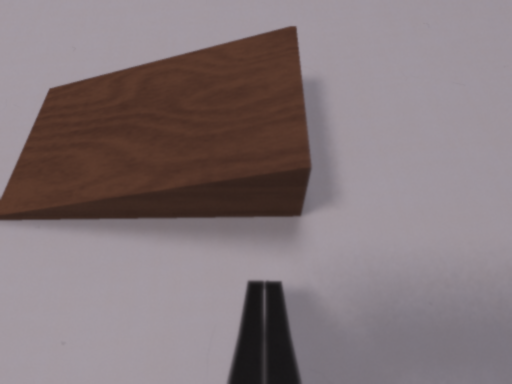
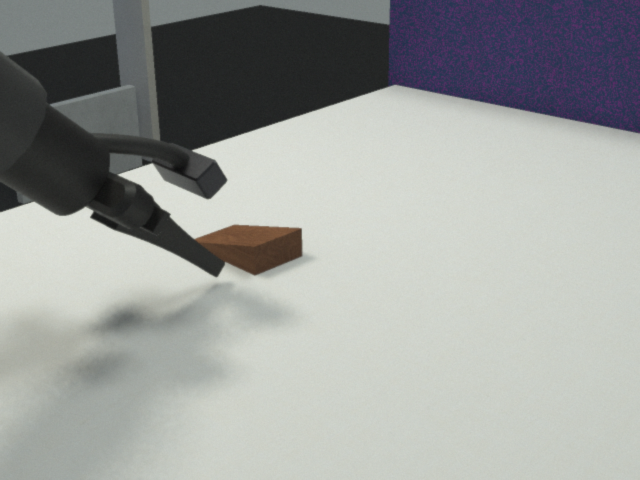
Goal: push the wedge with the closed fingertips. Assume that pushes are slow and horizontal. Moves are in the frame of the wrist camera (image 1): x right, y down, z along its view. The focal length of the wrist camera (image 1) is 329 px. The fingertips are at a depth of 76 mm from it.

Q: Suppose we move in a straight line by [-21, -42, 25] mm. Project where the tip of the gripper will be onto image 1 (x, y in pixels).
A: [195, 140]

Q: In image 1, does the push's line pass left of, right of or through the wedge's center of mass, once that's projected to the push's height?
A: Through it

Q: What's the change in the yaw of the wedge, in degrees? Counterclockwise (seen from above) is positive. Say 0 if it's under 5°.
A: 0
